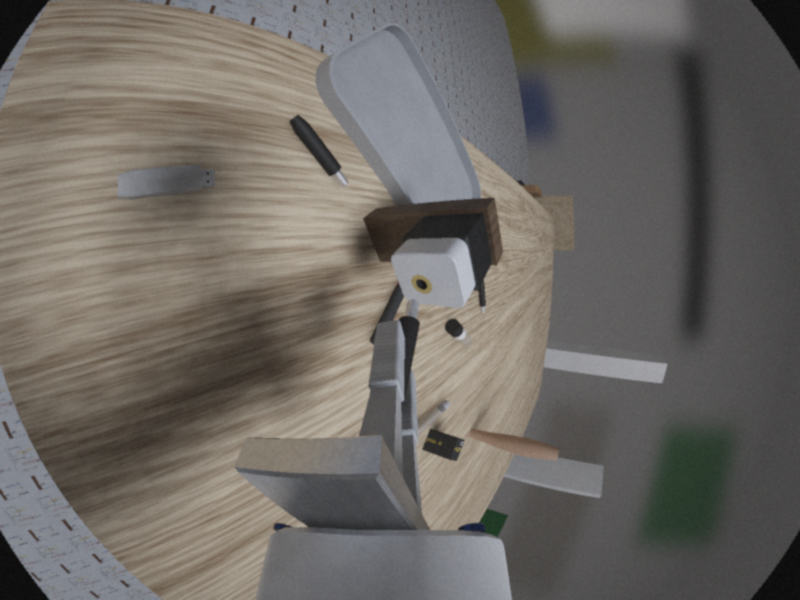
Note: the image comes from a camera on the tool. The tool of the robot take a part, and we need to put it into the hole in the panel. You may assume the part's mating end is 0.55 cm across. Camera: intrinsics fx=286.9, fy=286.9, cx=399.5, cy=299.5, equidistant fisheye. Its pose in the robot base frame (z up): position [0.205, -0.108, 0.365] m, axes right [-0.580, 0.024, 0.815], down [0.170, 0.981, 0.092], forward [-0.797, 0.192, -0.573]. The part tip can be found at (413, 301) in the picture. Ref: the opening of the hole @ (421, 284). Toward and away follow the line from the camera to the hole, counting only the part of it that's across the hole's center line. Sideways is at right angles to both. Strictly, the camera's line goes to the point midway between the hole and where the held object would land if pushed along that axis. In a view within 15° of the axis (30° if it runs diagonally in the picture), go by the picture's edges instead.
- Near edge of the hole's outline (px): (424, 280)
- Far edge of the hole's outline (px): (419, 288)
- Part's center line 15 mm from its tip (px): (407, 330)
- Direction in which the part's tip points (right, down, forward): [0.20, -0.77, 0.60]
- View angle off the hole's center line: 48°
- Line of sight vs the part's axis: 53°
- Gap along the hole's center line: 10 mm
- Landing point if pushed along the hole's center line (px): (423, 289)
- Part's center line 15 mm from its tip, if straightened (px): (396, 324)
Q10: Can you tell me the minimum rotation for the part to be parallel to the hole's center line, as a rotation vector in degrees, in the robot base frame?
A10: [-7, 13, -12]
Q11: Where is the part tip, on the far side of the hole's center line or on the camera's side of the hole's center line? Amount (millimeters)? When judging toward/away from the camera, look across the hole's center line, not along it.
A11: 2 mm to the far side
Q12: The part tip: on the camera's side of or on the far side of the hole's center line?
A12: Far side
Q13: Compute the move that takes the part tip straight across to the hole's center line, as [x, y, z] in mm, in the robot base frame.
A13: [1.3, -2.4, 0.0]
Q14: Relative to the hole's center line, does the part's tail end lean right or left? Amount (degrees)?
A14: 19° right
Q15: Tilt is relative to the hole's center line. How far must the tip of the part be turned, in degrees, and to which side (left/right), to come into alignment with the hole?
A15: 19 degrees, right
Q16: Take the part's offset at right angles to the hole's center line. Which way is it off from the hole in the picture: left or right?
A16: Right
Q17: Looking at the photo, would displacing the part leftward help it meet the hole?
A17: Yes
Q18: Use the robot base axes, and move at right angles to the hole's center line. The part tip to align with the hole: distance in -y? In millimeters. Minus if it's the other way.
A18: 2
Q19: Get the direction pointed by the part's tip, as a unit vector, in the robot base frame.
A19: [-0.73, -0.64, -0.26]
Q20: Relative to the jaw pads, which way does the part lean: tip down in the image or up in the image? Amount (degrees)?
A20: 20° up
